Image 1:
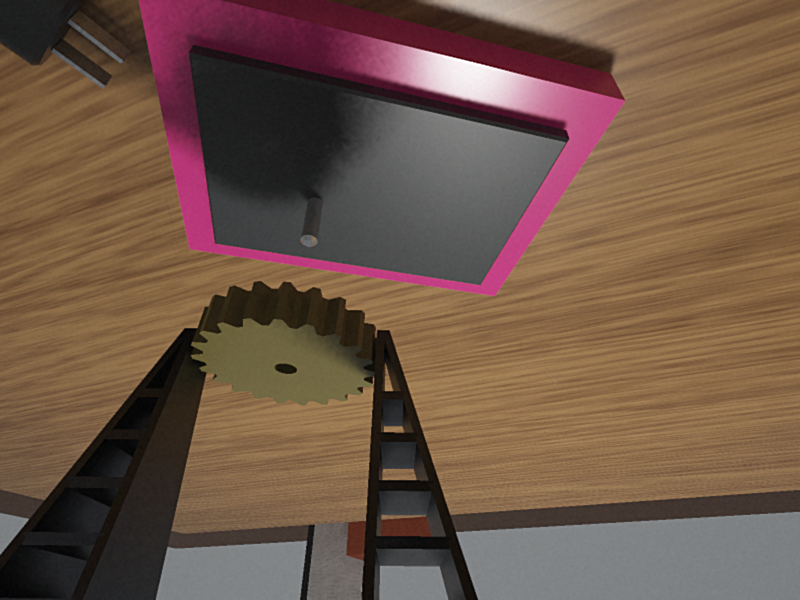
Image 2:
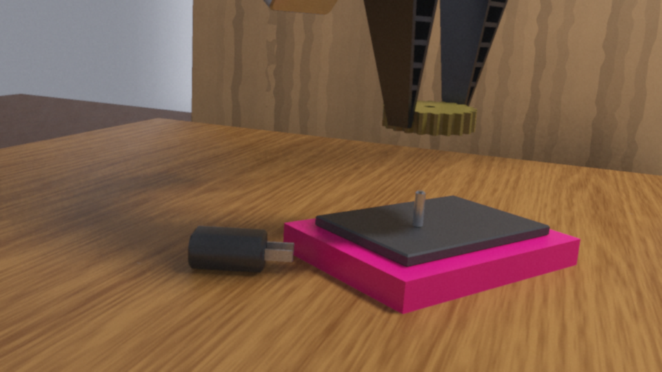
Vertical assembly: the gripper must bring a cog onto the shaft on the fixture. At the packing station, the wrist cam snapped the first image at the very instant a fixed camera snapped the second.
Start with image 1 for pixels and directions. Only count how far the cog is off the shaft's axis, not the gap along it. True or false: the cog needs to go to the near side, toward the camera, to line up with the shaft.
True

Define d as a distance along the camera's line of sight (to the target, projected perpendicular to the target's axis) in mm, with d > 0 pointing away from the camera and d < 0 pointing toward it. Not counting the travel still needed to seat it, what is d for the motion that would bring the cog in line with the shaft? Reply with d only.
-1

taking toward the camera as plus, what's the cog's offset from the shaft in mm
-1 mm

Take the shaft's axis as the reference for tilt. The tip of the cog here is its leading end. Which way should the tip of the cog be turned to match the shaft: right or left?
Left

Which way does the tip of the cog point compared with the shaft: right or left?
Right

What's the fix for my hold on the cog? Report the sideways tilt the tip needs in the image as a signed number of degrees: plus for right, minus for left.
-2°
